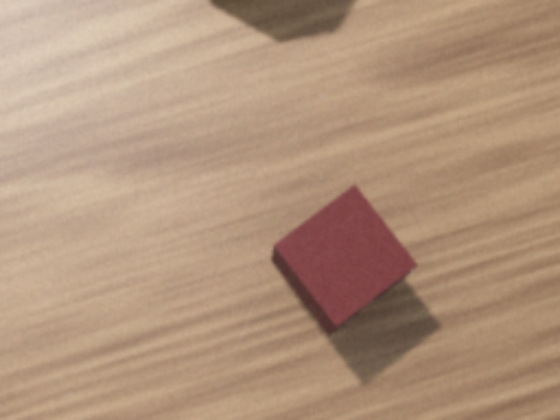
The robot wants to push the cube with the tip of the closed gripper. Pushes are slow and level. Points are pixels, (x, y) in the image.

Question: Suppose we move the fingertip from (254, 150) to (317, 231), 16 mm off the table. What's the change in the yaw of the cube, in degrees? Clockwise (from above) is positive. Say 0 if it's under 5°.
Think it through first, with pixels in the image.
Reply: In the image, it goes mostly down.
The center of mass is at (341, 262).
The push's line passes through the center of mass.
Pushing down, through the center of mass, slides it with almost no turn.
Answer: 0
